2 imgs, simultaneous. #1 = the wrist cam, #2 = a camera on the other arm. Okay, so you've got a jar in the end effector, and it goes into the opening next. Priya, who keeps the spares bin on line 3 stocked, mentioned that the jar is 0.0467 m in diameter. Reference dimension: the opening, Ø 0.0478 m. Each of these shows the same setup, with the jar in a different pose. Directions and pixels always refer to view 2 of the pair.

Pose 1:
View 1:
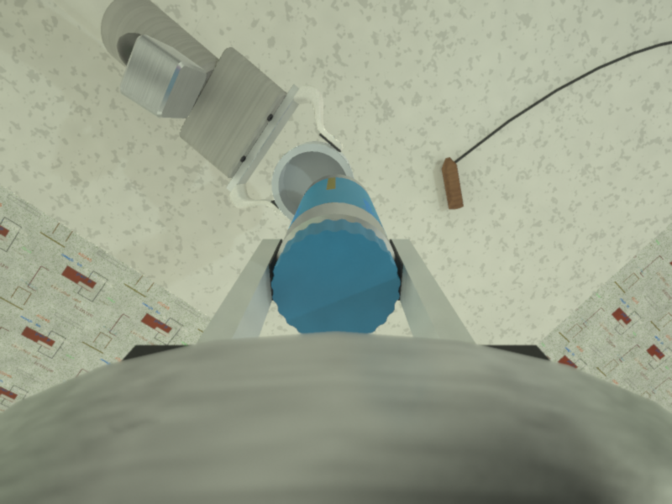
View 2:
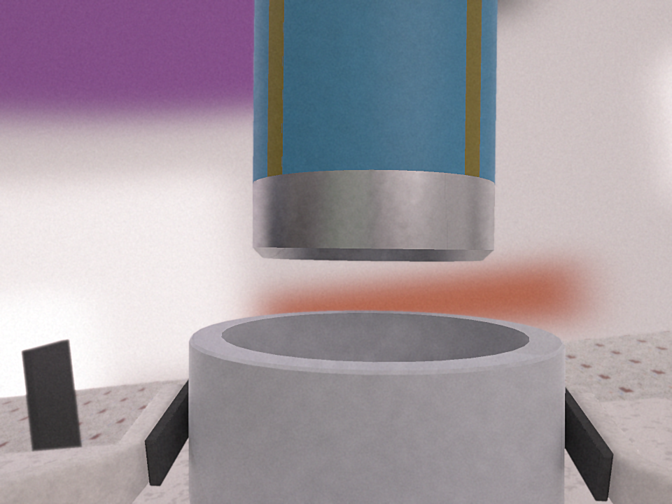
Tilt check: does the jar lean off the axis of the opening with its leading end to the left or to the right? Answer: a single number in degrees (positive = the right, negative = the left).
0

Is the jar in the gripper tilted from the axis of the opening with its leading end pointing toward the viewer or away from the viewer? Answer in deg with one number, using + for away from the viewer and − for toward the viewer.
0

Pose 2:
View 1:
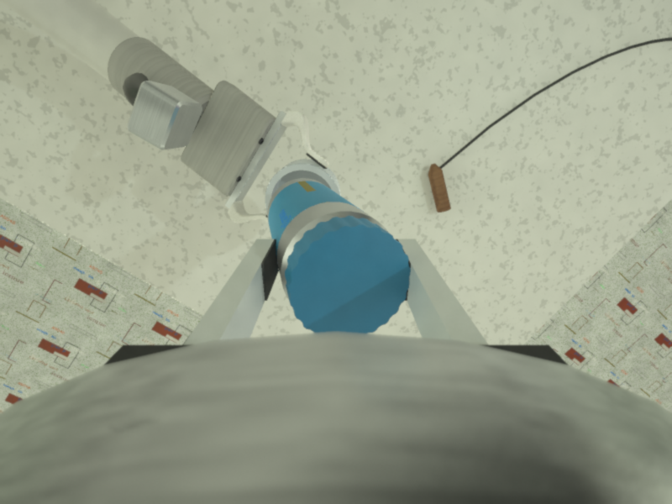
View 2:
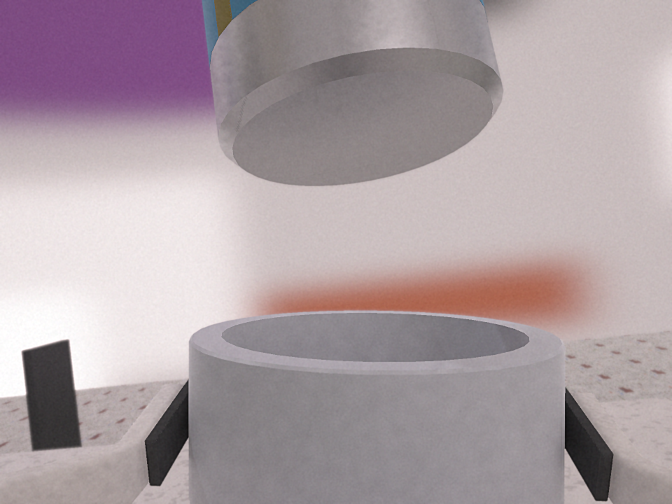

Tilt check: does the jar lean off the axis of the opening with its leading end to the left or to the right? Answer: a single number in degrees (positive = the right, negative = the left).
10

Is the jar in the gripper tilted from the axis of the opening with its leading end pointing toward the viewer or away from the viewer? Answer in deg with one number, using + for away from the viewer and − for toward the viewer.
-12

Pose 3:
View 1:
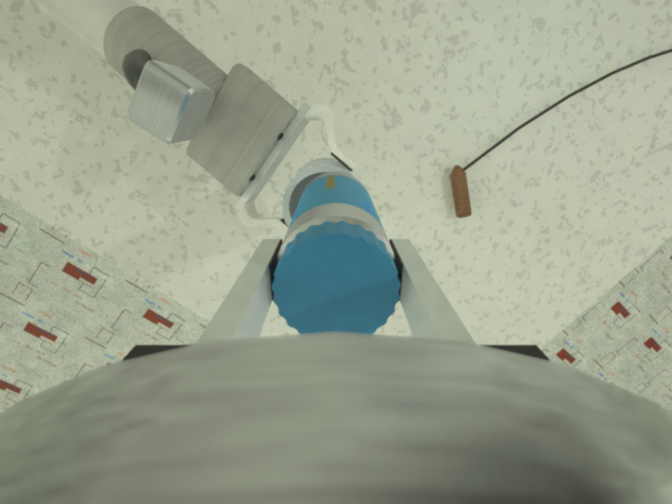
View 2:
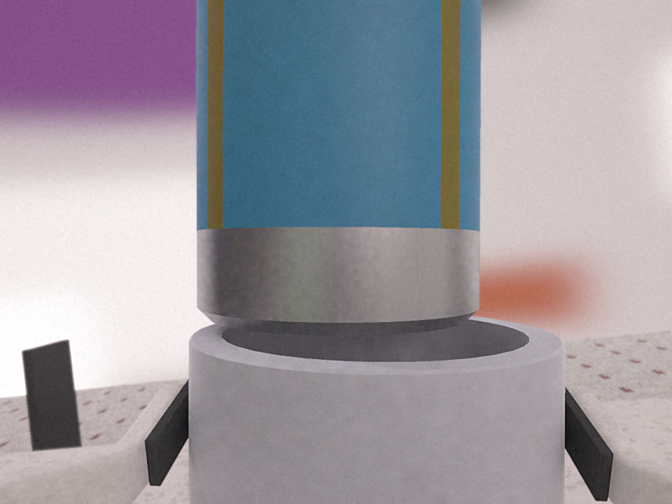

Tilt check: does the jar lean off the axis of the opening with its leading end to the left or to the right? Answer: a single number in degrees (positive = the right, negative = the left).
0

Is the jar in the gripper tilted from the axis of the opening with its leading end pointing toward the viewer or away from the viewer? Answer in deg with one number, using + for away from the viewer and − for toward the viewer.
0
